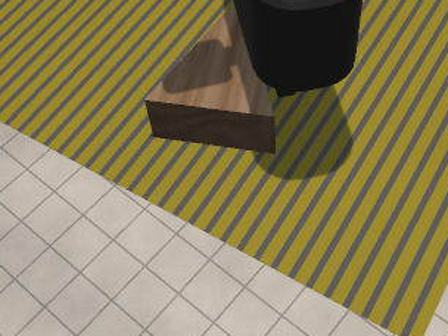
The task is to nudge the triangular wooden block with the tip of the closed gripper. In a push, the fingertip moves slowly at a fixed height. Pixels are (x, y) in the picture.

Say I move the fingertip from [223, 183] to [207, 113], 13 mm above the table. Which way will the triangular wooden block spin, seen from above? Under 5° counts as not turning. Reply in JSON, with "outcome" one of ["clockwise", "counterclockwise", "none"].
{"outcome": "clockwise"}
